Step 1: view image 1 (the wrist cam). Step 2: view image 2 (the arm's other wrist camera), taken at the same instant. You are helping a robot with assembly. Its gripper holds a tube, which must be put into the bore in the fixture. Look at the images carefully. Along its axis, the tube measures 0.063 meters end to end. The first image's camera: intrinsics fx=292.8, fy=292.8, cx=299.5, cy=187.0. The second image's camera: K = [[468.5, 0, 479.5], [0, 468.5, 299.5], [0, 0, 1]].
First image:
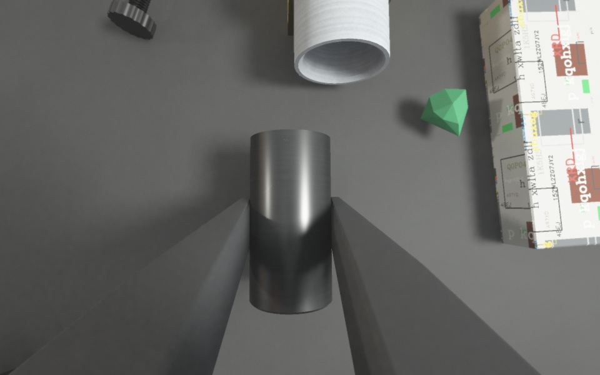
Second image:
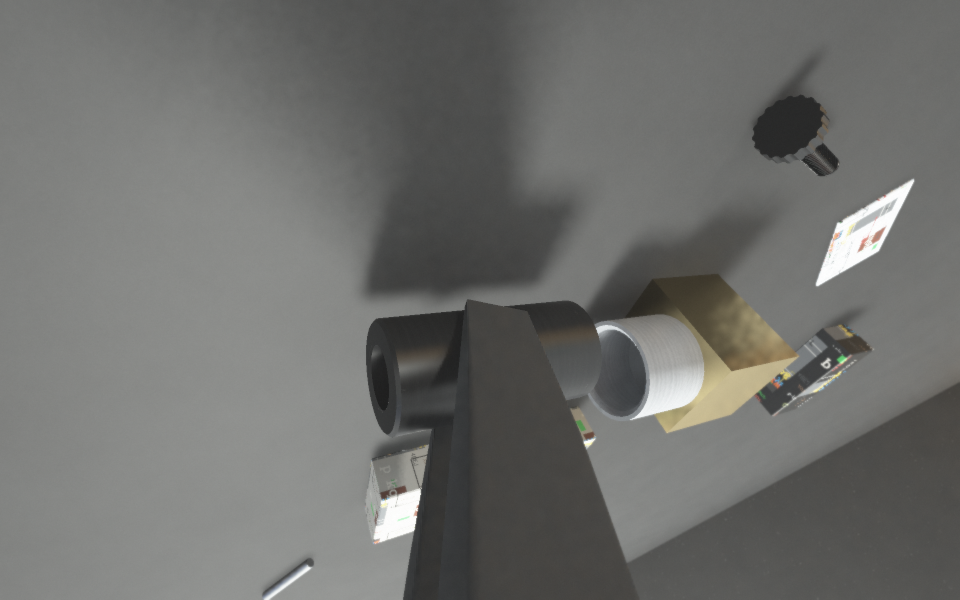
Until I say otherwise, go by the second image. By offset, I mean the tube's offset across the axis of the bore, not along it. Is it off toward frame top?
Yes
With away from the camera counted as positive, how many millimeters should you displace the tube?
19 mm
